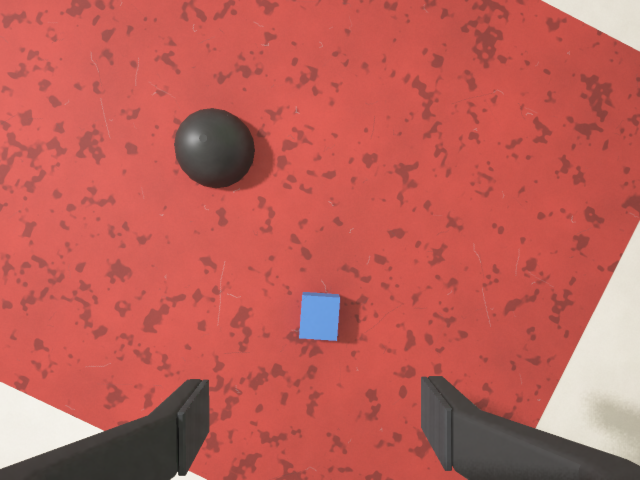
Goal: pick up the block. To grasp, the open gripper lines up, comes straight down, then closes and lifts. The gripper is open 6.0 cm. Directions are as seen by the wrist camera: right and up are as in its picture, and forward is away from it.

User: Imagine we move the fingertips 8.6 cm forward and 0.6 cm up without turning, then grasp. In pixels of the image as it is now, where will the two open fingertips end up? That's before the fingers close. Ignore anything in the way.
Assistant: [262, 314] and [372, 313]

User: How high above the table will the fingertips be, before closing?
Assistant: 0.8 cm

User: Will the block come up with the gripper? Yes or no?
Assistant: Yes

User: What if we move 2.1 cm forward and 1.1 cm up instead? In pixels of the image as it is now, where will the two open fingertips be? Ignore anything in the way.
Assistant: [230, 343] and [401, 341]

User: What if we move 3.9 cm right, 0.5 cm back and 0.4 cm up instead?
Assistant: [349, 400] and [570, 397]

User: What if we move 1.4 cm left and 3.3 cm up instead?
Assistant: [159, 287] and [370, 285]

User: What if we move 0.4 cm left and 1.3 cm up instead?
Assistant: [194, 360] and [405, 358]

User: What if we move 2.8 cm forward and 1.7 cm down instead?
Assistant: [235, 411] and [397, 409]

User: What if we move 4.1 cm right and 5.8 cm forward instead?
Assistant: [341, 341] and [470, 340]
